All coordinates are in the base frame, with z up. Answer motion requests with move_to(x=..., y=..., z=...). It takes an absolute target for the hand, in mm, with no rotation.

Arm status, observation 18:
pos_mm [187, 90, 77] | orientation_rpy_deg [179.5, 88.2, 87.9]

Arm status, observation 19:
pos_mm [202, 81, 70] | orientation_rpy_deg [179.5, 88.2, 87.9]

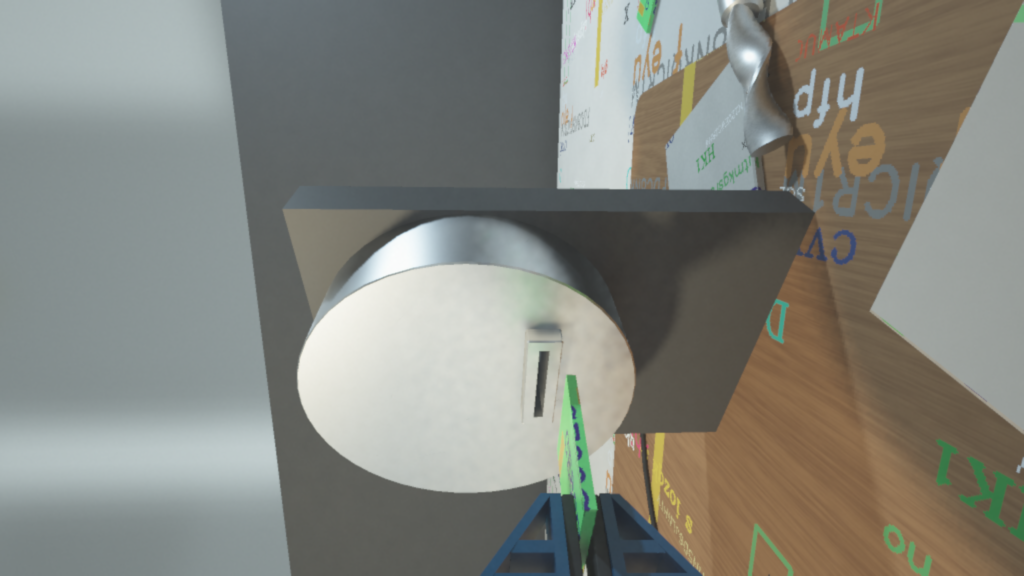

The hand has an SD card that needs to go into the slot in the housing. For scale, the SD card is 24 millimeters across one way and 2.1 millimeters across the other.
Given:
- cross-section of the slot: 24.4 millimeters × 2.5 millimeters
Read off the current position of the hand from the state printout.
[202, 81, 70]
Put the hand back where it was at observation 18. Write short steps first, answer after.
Now at [202, 81, 70]
Move by [-15, 9, 7]
x: 202 - 15 = 187
y: 81 + 9 = 90
z: 70 + 7 = 77
Answer: move_to(x=187, y=90, z=77)
